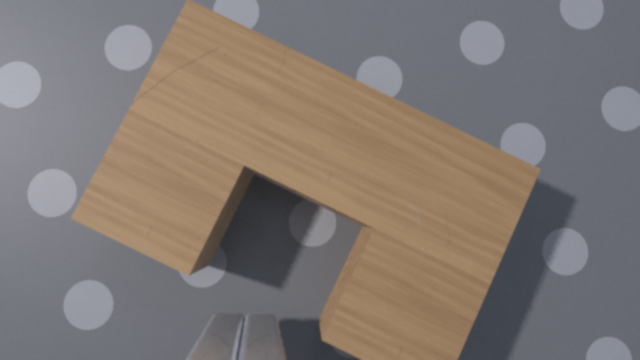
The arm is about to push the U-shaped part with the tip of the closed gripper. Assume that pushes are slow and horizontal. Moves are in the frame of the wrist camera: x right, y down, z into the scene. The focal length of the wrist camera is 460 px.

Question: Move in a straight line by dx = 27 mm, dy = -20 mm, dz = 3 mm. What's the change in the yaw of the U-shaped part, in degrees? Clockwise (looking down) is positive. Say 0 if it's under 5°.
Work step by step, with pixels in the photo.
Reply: The push goes from (246, 329) to (387, 219).
In the photo, it goes mostly right.
The center of mass is at (315, 184).
The push's line passes below the center of mass.
Pushing right, below the center of mass, turns it counterclockwise.
Answer: -26

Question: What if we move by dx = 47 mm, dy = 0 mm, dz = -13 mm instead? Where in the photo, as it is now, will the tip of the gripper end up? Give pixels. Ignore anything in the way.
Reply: (534, 355)
